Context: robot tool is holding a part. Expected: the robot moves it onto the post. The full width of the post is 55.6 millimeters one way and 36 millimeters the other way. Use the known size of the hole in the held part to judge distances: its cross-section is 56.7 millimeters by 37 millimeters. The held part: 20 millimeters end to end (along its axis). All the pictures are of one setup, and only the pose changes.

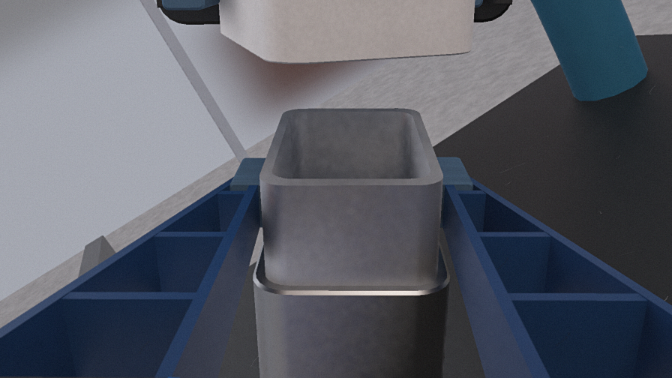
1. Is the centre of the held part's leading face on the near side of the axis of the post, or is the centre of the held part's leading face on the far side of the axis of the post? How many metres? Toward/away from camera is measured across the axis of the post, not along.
0.0004 m to the near side
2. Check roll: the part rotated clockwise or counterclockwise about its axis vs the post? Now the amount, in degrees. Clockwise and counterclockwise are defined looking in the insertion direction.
20 deg counterclockwise
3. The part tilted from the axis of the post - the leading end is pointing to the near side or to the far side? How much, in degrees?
2 deg to the near side
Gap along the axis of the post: 0.0225 m

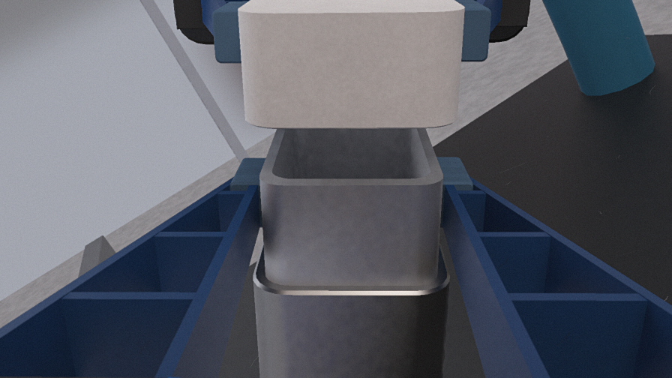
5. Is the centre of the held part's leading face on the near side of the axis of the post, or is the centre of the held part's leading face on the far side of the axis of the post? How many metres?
0.0000 m
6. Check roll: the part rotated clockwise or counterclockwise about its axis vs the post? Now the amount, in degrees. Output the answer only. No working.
0 deg
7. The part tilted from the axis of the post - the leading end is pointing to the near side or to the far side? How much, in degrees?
0 deg
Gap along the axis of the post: 0.0115 m
